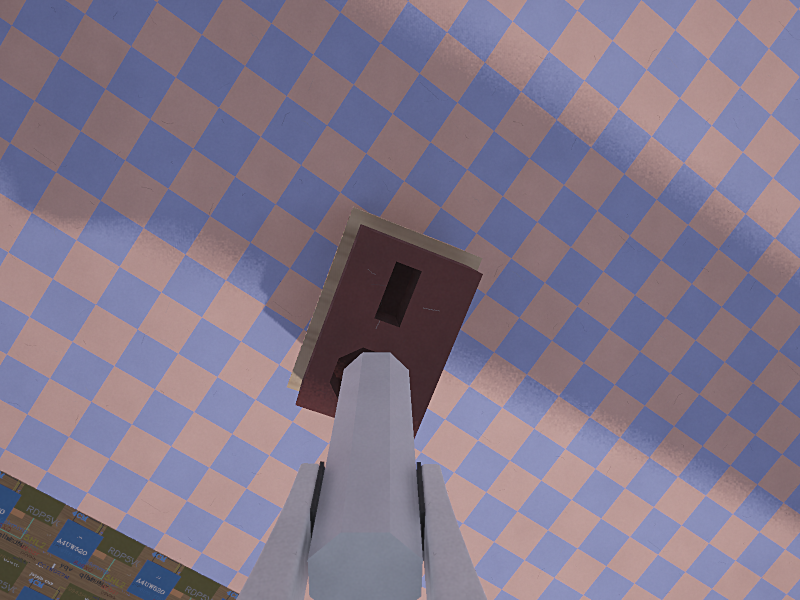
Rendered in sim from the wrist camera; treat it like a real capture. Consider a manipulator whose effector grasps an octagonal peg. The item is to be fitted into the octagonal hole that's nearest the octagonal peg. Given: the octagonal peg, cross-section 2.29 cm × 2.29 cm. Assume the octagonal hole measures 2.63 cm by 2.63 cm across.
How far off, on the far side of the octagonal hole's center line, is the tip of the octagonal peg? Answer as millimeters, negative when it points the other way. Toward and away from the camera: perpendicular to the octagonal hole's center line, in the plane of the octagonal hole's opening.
-9.1
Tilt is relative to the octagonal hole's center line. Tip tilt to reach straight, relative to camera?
7° away from the camera.
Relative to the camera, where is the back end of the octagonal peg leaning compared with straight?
Away from the camera
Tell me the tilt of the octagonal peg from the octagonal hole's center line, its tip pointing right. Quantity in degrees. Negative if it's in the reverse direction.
5
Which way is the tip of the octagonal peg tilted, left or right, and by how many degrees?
Right, 5 degrees
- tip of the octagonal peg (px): [376, 381]
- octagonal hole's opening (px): [364, 380]
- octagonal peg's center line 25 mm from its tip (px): [374, 418]
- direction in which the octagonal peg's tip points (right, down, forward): [-0.02, -0.32, 0.95]
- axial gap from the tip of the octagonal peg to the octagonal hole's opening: 29.3 mm
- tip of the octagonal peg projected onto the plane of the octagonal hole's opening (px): [373, 358]
